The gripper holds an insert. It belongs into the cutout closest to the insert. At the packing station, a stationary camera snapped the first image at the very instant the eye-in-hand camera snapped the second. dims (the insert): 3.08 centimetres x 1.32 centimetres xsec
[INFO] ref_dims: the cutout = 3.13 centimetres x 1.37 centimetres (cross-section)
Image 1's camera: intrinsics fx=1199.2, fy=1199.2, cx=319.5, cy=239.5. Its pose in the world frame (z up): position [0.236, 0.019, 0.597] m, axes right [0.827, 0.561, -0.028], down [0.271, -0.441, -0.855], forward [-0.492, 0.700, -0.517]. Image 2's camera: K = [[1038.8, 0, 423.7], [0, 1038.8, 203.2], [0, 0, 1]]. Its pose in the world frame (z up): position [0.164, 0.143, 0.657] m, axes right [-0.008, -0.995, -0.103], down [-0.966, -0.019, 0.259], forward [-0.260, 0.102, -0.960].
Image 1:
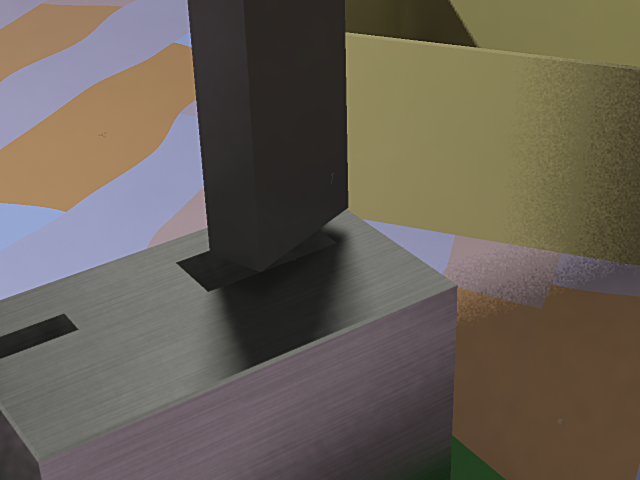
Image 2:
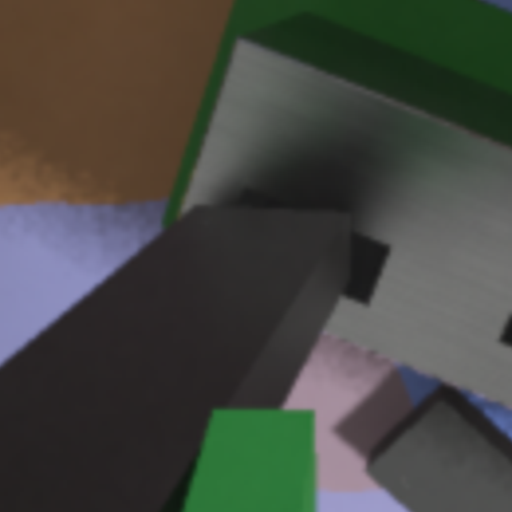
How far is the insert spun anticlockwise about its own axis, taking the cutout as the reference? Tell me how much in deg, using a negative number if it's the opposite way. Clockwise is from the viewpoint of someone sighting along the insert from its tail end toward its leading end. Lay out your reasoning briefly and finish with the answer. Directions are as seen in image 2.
Across its leading end, its midline runs from (195, 237) to (350, 245)
Matched to the cutout, that would run from (198, 211) to (346, 271)
So it's rolled about 20° anticlockwise
Final answer: +20
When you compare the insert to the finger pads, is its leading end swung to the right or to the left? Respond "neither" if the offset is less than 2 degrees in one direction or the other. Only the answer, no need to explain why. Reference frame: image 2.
right
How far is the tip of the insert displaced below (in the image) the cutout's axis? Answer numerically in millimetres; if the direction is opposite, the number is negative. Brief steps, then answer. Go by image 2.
Leading end at (272, 241), cutout at (306, 247)
Gap along the axis ≈ 3.2 mm
Pushed straight in, it lands at (276, 236)
Its miss has a component of 9.6 px toward the top of the picture
Scale that way ≈ 4.85 px/mm
Offset = 9.6 / 4.85 = 2.0 mm
Final answer: -2.0
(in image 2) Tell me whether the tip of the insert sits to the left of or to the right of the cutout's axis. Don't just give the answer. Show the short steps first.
Leading end at (272, 241), cutout at (306, 247)
Gap along the axis ≈ 3.2 mm
Pushed straight in, it lands at (276, 236)
Its miss has a component of 30.0 px to the left
Scale that way ≈ 4.98 px/mm
Offset = 30.0 / 4.98 = 6.0 mm
Final answer: left
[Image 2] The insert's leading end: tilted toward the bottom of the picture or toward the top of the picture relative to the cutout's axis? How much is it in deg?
0 degrees
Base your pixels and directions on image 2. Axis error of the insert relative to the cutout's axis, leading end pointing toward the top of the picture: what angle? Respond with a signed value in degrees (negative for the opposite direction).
0
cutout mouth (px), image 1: (257, 252)
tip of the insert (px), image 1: (281, 229)
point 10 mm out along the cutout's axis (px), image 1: (254, 211)
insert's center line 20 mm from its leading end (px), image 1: (276, 144)
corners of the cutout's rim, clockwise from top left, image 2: (243, 186), (392, 246), (368, 306), (222, 247)
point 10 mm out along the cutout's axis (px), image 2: (295, 263)
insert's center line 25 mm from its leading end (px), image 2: (236, 284)
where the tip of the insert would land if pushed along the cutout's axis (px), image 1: (281, 242)
